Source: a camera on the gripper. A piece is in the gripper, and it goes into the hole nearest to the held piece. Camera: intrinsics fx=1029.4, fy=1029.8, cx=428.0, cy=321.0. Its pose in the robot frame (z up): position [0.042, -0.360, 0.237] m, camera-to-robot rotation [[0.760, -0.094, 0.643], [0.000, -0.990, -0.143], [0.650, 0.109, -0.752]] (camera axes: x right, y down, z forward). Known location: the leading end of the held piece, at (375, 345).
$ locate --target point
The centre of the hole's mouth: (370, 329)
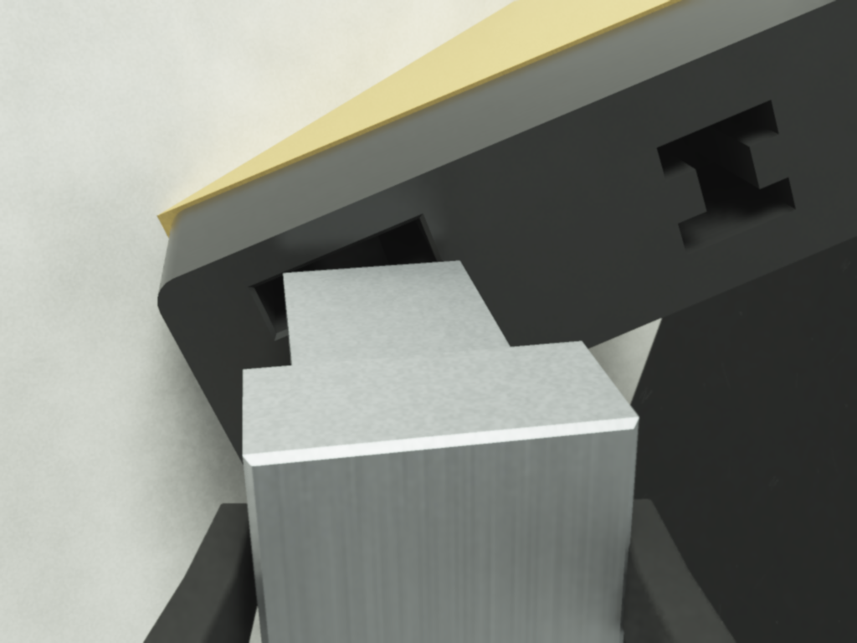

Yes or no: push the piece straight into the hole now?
No. Twist the piece 20° anticlockwise, as seen from its rear end. Then guide it straight in.
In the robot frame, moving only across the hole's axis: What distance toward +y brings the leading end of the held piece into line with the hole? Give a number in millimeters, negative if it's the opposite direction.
0.4
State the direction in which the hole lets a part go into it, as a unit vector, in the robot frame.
[0.49, 0.25, -0.83]
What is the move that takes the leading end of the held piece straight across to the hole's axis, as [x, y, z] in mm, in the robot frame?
[-0.1, 0.4, 0.1]
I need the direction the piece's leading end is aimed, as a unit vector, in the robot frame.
[0.50, 0.24, -0.83]
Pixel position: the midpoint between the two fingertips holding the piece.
(436, 542)
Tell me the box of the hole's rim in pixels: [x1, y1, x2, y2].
[263, 226, 471, 425]
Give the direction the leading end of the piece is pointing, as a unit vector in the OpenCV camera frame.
[-0.16, -0.38, 0.91]
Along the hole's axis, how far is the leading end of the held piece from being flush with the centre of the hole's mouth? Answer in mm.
7.5 mm
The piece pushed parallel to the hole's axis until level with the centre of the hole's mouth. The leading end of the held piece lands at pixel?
(371, 331)
